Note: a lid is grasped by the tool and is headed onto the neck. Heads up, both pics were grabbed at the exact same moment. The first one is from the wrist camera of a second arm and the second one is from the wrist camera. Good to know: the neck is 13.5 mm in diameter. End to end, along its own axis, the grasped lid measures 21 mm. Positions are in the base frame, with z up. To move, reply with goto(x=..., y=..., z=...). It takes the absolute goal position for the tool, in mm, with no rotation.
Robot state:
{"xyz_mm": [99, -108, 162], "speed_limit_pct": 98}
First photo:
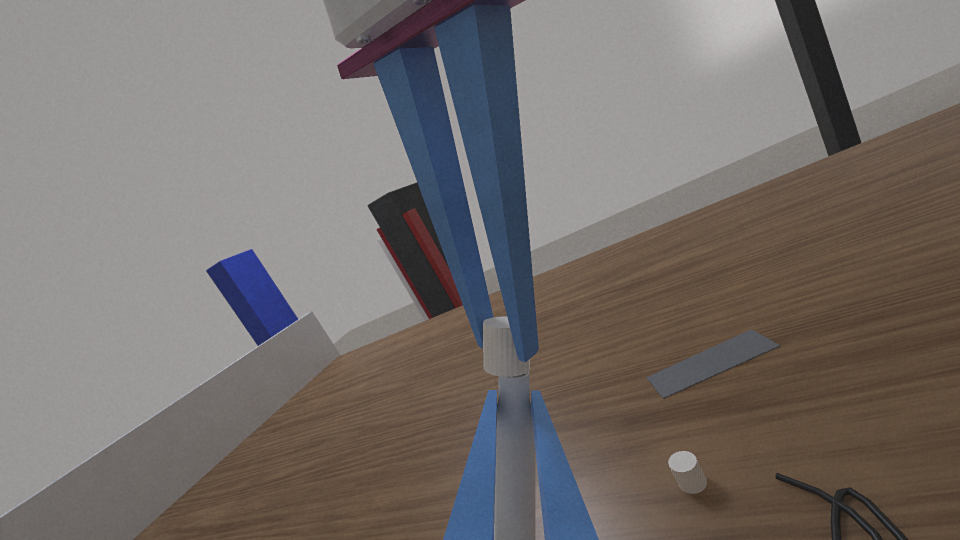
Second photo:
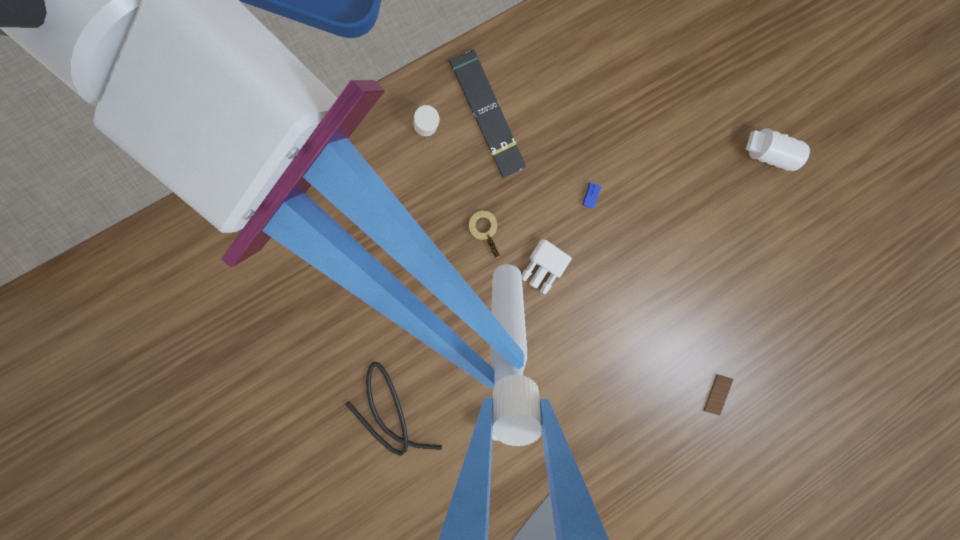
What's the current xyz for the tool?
[99, -108, 162]
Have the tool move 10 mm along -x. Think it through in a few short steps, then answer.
Now at [99, -108, 162]
Move by [-10, 0, 0]
x: 99 - 10 = 89
y: -108 + 0 = -108
z: 162 + 0 = 162
So: goto(x=89, y=-108, z=162)
